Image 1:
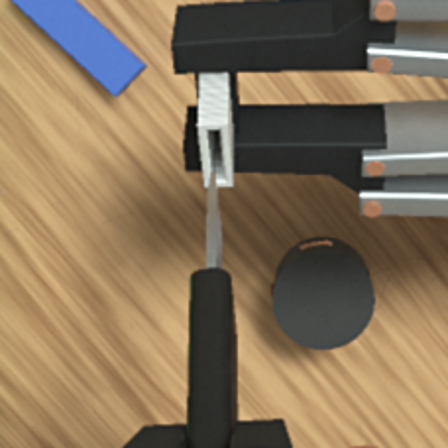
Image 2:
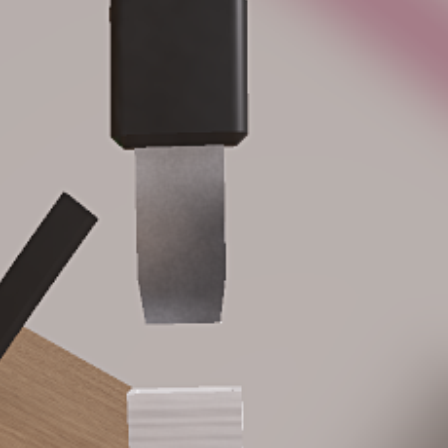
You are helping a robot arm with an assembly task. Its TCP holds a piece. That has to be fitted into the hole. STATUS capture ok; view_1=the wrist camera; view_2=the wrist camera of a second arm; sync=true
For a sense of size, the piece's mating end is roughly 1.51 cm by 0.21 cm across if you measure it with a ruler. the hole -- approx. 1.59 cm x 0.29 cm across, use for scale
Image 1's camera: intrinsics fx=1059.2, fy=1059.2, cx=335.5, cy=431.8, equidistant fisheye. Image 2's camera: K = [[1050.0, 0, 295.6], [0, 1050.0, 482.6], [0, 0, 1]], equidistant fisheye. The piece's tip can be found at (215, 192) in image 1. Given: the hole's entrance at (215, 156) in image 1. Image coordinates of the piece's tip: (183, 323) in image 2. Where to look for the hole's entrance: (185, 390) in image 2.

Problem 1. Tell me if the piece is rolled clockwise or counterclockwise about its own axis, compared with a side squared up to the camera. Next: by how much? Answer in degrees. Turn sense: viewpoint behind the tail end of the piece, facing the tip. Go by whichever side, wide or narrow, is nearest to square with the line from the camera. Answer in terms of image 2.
4° clockwise
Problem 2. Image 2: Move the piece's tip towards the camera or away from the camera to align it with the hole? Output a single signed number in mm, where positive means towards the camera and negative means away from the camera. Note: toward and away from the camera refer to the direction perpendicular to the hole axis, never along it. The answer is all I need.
0.0
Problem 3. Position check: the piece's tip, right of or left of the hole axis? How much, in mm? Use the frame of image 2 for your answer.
0.0 mm
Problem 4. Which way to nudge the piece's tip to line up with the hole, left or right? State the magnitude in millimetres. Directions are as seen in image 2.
0.0 mm
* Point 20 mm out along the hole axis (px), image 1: (214, 220)
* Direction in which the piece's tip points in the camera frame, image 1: [-0.06, -0.85, 0.53]
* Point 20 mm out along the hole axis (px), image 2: (182, 274)
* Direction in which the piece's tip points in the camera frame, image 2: [0.01, 0.97, 0.23]
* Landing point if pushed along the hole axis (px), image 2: (185, 390)
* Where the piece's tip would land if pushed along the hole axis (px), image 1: (215, 156)
